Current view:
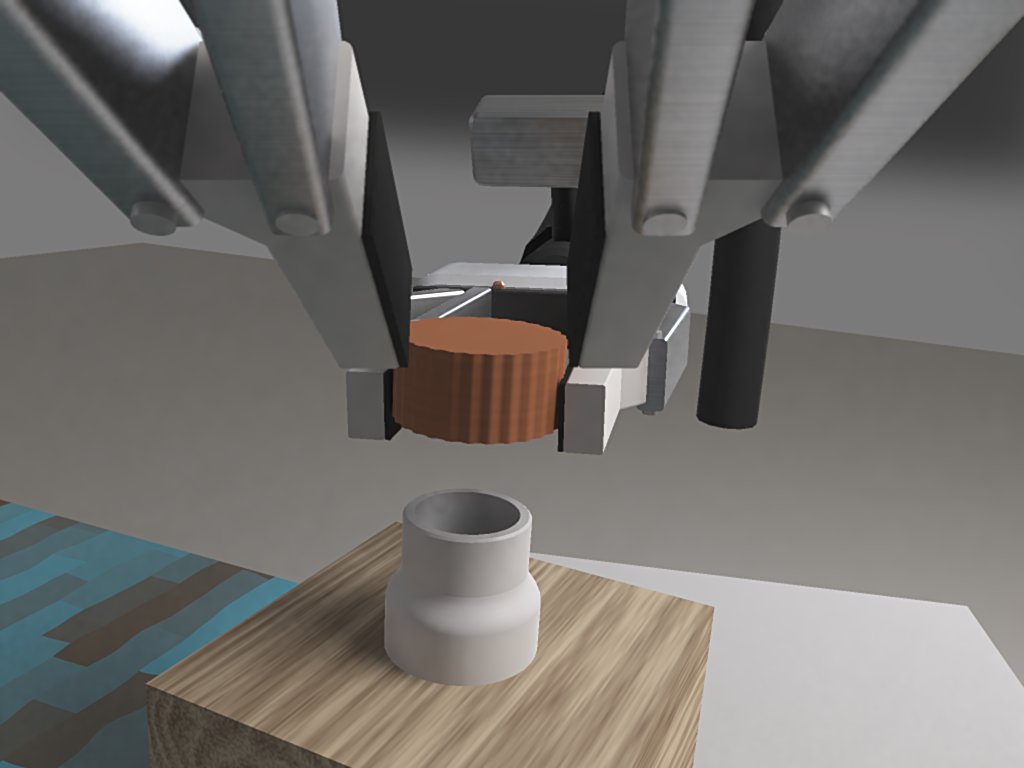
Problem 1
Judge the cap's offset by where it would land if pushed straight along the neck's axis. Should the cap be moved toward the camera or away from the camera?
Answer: away from the camera

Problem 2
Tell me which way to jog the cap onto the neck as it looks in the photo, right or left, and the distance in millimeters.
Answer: Left, 1 millimeter
